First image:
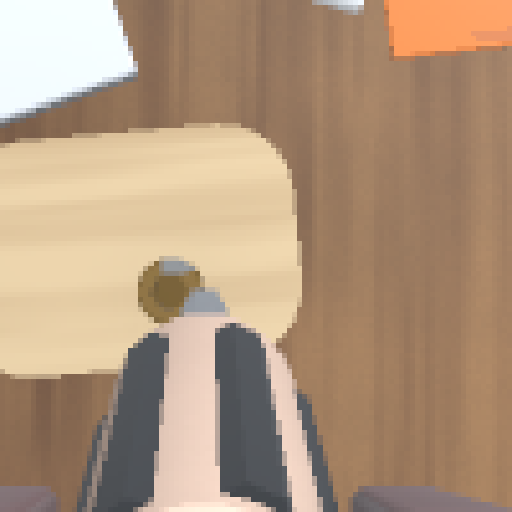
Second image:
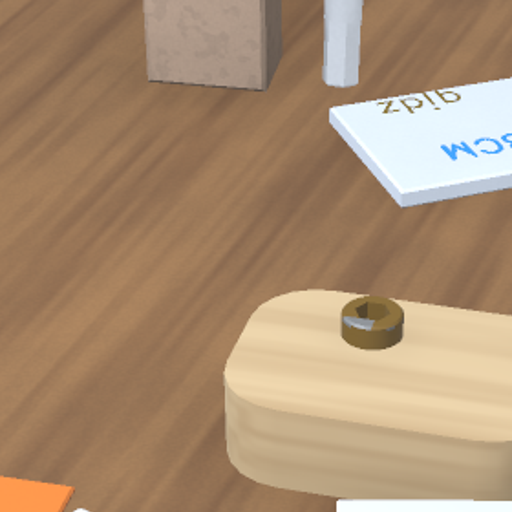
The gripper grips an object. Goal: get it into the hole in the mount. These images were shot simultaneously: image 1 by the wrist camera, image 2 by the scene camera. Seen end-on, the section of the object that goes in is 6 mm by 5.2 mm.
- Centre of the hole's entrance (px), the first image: [169, 291]
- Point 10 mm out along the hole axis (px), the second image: [374, 259]
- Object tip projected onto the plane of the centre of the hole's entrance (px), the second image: [337, 300]
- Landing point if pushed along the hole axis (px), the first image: [212, 299]
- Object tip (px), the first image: [204, 306]

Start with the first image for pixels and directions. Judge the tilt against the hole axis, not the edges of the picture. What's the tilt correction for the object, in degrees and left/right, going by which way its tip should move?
2° right

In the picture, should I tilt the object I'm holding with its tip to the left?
No

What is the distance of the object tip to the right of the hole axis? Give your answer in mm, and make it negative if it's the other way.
+7.0

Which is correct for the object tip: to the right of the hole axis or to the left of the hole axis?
Right
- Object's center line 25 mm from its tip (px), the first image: [204, 351]
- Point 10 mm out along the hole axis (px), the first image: [166, 292]

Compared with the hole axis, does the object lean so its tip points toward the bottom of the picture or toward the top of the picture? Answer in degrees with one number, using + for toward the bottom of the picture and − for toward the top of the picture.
-10

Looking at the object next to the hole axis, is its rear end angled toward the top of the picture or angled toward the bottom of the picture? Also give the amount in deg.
10 deg down
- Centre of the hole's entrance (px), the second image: [372, 311]
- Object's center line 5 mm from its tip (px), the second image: [341, 51]
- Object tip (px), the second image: [340, 83]

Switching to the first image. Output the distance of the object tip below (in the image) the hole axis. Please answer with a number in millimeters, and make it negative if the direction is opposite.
+1.3
